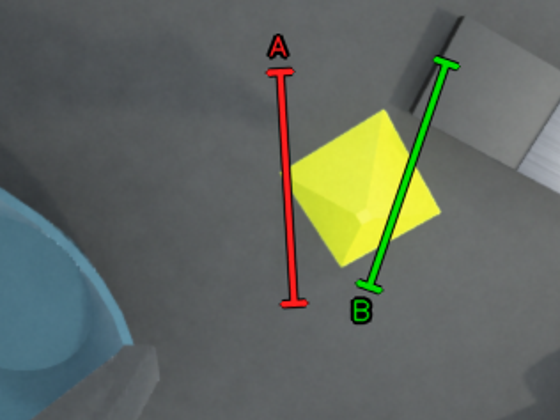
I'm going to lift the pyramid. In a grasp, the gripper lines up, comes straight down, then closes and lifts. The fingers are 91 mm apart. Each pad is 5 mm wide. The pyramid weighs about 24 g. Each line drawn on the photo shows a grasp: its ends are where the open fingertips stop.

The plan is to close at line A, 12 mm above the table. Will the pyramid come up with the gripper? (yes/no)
no
